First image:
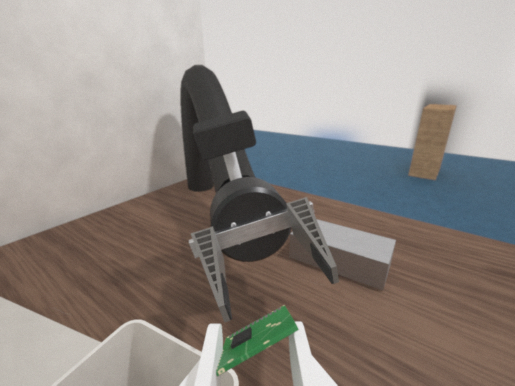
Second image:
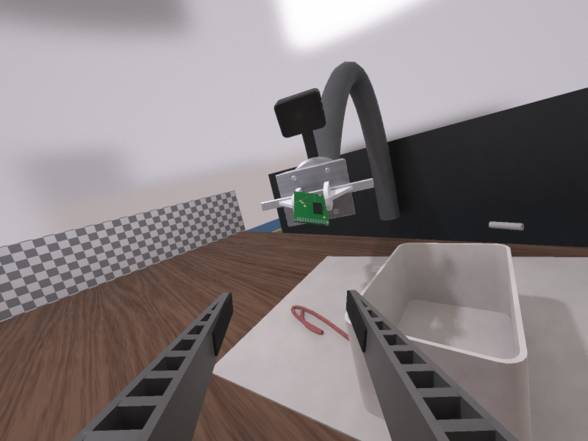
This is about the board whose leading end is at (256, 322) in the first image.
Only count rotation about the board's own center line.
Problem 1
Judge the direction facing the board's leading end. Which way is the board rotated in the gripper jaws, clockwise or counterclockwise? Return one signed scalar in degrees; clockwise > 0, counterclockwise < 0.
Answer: 26
